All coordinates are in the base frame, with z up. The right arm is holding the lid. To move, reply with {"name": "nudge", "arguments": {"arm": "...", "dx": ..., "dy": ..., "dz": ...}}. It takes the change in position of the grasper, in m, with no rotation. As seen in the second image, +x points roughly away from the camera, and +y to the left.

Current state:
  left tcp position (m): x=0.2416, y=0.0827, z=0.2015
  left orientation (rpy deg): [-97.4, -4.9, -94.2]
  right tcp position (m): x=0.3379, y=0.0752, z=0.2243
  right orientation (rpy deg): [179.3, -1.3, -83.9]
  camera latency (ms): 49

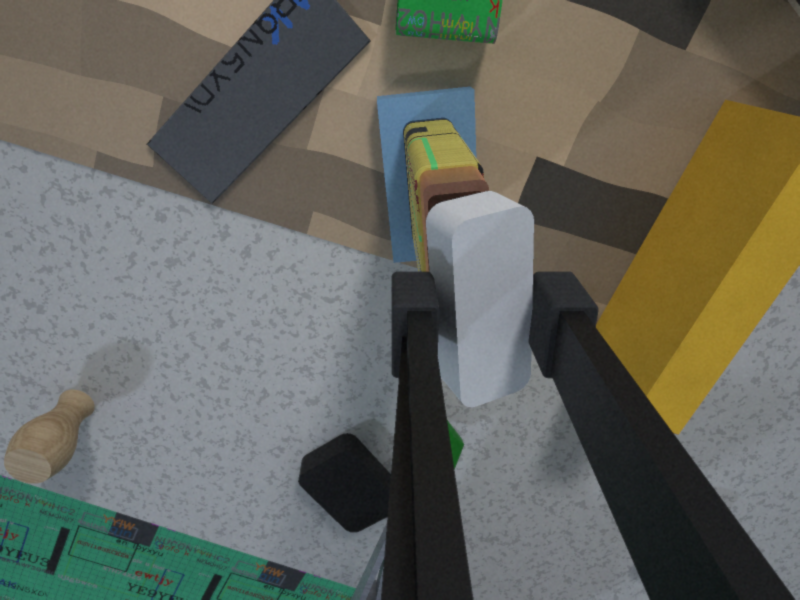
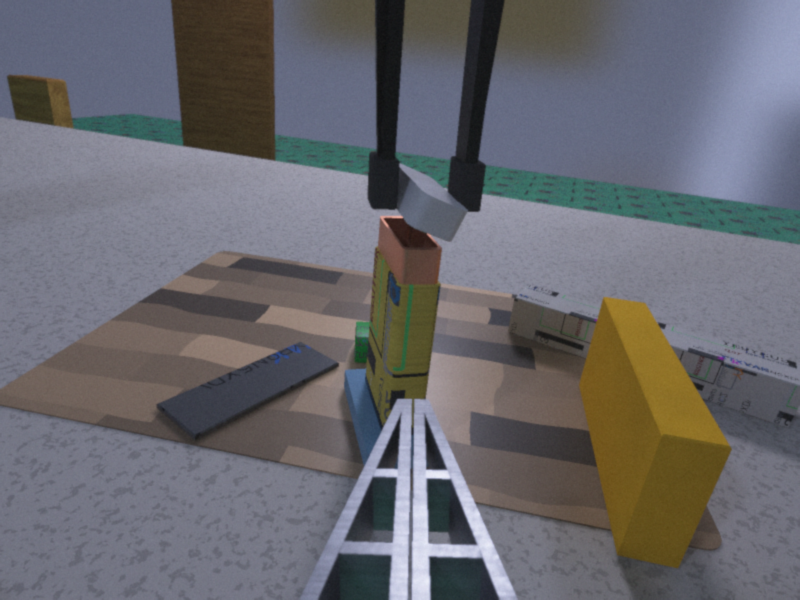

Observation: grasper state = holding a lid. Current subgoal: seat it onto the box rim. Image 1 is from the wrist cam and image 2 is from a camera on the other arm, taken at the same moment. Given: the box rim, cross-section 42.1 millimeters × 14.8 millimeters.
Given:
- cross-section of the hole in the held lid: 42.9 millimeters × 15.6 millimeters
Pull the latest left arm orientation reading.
[-97.4, -4.9, -94.2]
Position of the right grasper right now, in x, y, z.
x=0.3379, y=0.0752, z=0.2243
